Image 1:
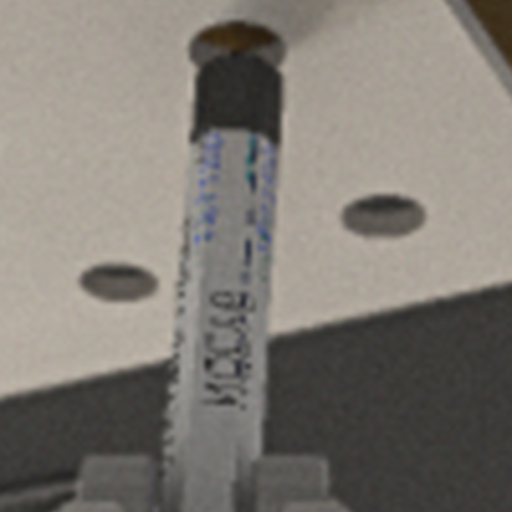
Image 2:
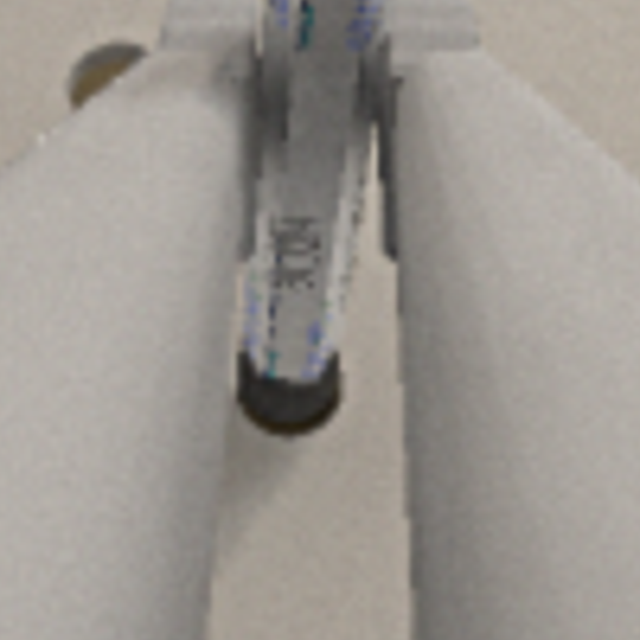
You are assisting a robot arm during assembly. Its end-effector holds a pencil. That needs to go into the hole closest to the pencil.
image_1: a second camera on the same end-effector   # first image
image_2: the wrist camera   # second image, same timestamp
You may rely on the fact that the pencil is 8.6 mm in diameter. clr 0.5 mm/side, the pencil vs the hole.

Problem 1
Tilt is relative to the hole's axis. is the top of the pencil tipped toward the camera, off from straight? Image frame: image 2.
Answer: no
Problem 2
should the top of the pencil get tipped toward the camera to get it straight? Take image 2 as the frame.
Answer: yes
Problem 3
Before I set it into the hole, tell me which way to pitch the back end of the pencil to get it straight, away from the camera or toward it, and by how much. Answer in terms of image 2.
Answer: Toward the camera by 2°
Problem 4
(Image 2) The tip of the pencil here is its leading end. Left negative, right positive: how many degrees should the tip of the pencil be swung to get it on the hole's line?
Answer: 3°
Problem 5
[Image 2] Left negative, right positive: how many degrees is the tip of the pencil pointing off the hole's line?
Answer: -3°
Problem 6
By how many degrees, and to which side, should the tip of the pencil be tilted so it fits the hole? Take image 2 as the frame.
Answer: 3° to the right
